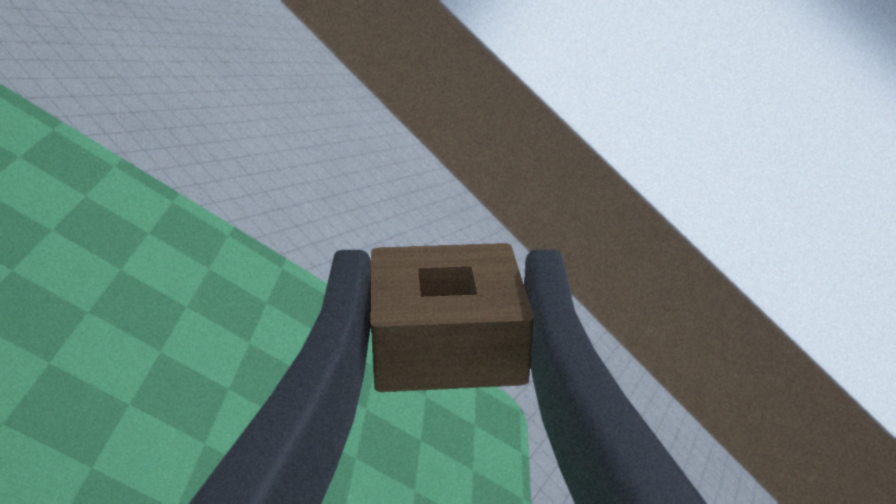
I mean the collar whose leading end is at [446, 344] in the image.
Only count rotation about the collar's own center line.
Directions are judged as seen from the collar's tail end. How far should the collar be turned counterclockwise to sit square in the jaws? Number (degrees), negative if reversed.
-5
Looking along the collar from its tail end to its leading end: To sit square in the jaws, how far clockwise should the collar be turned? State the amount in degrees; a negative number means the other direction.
5
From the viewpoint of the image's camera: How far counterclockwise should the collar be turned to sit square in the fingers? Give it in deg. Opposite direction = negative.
-5
